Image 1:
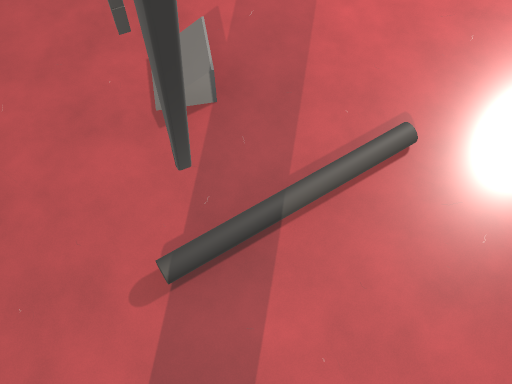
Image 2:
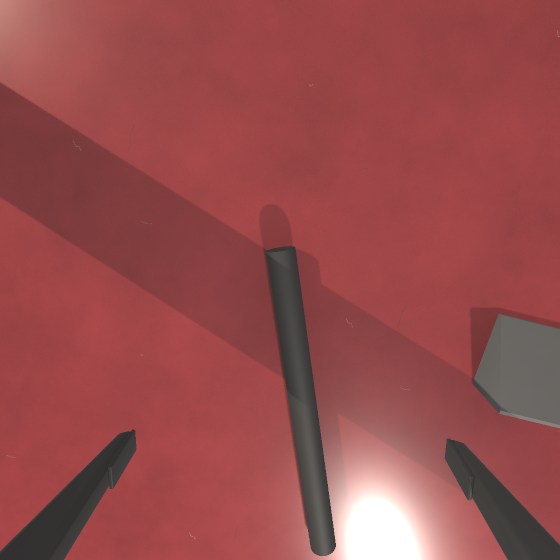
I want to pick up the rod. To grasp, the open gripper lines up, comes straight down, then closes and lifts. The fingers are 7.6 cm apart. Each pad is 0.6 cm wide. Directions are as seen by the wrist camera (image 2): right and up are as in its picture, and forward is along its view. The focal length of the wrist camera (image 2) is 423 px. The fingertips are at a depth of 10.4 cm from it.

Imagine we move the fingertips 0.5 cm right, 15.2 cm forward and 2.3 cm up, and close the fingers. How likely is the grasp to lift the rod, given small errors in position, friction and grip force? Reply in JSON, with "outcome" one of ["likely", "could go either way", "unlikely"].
{"outcome": "unlikely"}

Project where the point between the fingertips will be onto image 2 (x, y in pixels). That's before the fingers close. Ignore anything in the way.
[291, 308]
